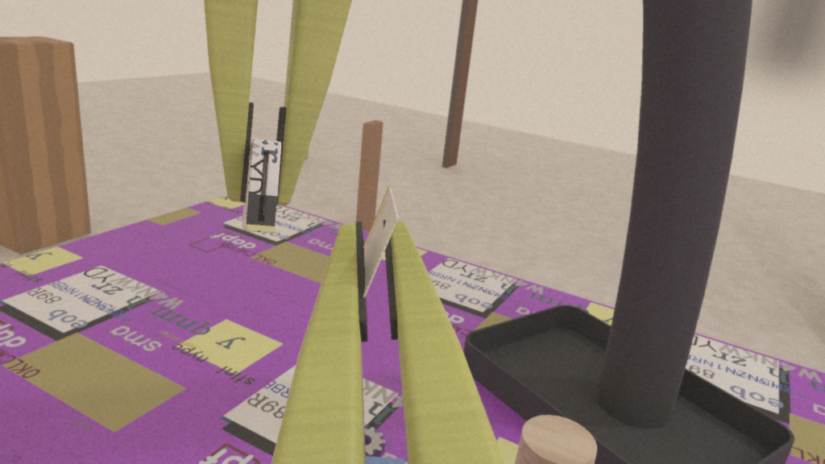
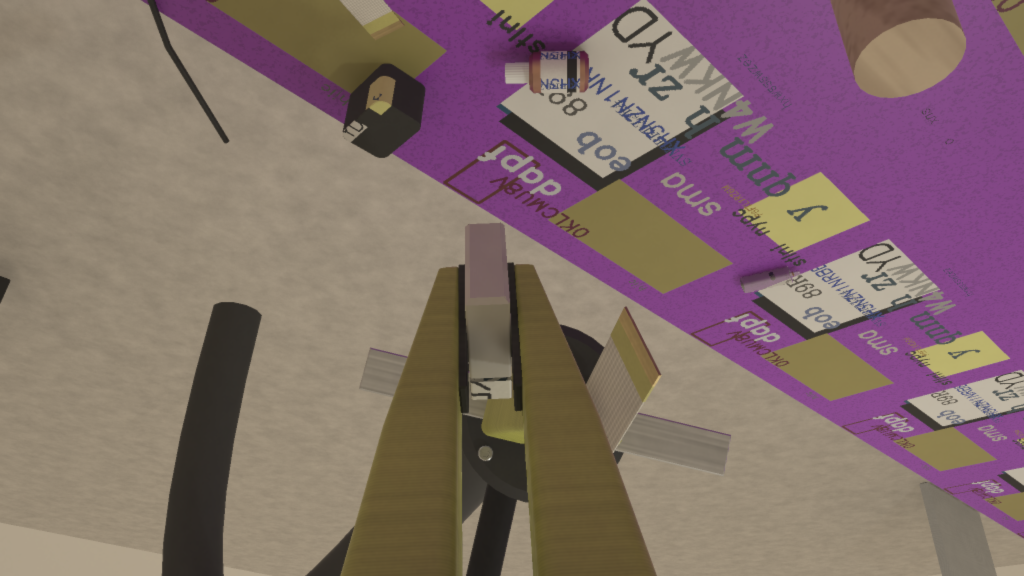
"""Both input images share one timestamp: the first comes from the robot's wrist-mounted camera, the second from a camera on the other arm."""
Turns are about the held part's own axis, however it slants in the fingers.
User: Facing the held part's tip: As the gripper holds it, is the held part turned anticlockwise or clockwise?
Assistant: Anticlockwise
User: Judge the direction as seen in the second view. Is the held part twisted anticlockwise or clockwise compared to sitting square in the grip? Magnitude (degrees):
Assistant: Anticlockwise, 26°
